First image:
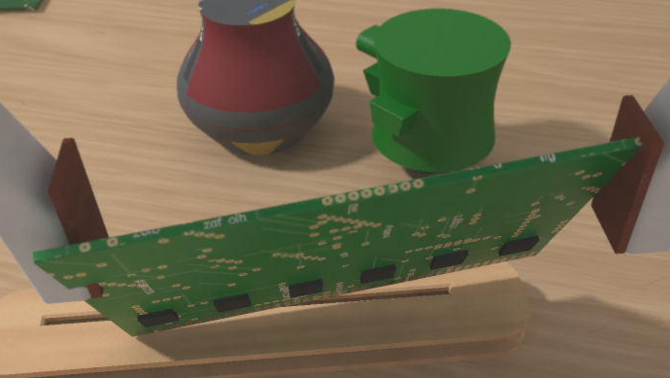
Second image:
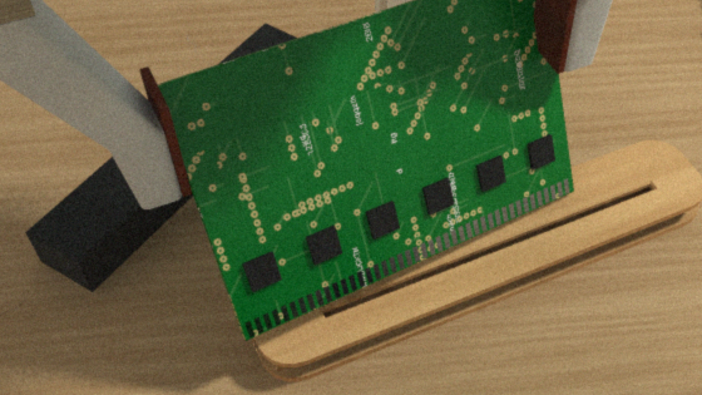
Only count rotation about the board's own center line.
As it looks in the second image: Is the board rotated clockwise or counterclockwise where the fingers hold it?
counterclockwise
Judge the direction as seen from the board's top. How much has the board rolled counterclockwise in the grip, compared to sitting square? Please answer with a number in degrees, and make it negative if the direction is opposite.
7
